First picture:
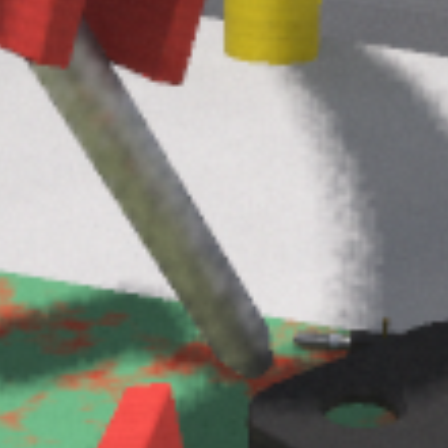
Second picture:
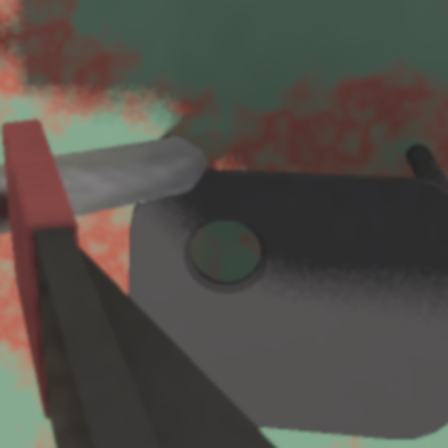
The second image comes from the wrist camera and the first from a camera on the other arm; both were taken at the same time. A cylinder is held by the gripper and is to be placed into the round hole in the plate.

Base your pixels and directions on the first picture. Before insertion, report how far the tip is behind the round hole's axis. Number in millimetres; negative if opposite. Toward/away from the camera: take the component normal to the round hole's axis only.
9
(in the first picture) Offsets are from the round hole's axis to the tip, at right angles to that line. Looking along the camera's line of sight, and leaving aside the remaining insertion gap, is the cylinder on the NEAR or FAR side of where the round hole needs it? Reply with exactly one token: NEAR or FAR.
FAR
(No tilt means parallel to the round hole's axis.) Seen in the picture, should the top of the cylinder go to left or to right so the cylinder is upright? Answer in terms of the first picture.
right
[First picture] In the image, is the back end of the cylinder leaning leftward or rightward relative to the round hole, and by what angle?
Leftward, 26°
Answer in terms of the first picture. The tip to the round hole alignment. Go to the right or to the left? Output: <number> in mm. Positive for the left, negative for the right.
-18
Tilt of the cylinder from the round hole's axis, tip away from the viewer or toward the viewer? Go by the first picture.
away
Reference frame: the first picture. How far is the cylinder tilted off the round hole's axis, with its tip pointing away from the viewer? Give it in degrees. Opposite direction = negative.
15
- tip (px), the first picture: (257, 367)
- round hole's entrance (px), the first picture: (361, 405)
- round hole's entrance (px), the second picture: (225, 255)
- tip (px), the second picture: (192, 161)
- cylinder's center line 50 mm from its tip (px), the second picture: (25, 193)
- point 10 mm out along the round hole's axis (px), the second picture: (225, 275)
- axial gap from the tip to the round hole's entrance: 2 mm
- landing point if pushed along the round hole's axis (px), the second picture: (192, 158)
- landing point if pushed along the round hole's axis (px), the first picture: (257, 378)
